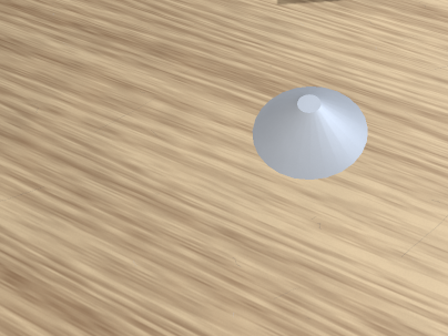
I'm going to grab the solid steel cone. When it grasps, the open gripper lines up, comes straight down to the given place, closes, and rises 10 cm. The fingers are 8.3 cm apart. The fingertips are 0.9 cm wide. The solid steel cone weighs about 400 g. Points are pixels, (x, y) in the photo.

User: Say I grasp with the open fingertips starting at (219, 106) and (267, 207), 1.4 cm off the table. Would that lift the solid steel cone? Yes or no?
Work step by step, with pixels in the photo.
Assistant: Way in: clear.
Between the pads: nothing. They close 2.2 cm to the side of it.
Answer: No
